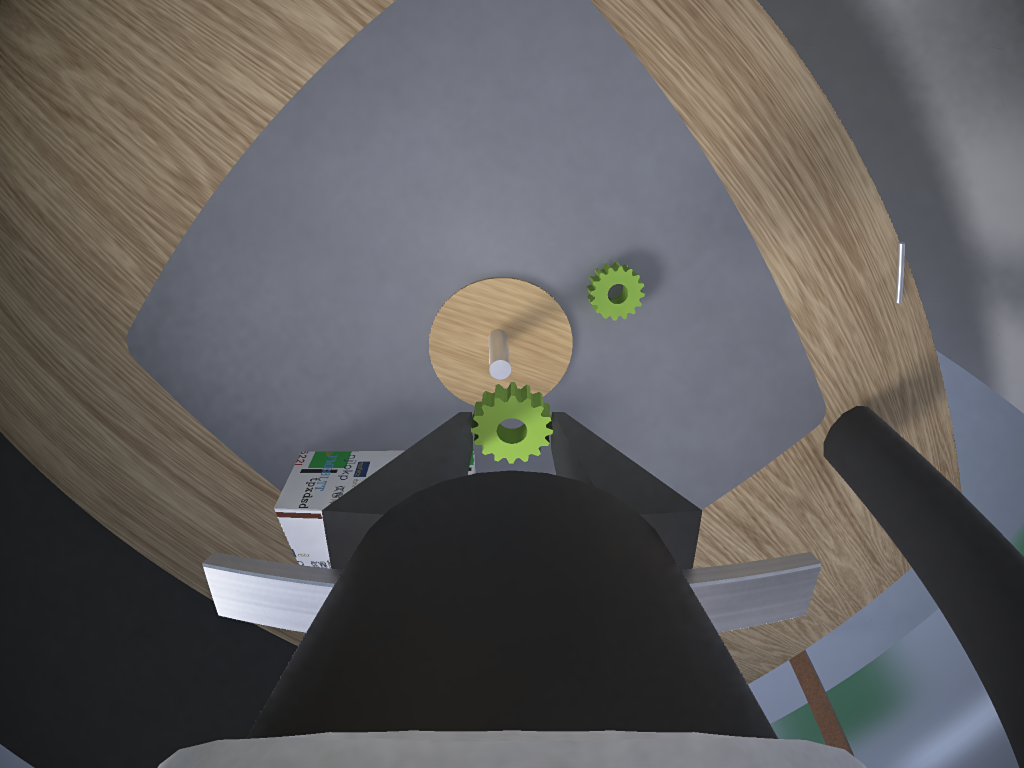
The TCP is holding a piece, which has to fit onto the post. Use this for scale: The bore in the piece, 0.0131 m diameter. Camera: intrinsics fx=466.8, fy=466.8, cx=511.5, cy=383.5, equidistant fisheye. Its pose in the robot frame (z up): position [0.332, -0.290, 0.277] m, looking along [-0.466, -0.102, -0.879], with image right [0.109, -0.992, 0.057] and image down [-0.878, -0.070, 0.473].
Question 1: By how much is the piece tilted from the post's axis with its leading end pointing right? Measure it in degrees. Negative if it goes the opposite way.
3
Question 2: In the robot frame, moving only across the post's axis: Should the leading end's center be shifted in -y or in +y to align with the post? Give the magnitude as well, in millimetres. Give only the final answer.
+y, 3.1 mm
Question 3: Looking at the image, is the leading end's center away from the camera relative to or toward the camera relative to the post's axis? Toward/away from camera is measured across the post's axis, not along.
toward
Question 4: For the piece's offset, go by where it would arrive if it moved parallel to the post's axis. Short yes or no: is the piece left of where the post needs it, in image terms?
No
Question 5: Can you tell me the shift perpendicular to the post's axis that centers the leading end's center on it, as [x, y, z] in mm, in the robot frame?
[-3.0, 3.1, 0.0]
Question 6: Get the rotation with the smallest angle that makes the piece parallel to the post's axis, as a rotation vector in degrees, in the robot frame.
[3, 0, 0]
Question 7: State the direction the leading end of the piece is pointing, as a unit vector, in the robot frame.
[0.00, -0.06, -1.00]
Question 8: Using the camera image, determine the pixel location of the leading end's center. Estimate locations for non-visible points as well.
(512, 416)
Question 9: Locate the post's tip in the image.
(500, 369)
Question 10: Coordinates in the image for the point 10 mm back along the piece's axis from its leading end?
(512, 428)
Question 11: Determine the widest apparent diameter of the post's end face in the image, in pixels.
22 px
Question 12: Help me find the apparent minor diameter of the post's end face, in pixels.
19 px
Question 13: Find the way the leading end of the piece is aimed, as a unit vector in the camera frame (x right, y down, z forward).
[0.00, -0.47, 0.88]
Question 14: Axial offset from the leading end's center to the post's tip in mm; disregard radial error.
52.0 mm
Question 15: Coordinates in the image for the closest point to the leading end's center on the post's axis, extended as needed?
(504, 421)
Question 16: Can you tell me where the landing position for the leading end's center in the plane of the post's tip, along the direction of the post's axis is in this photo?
(506, 365)
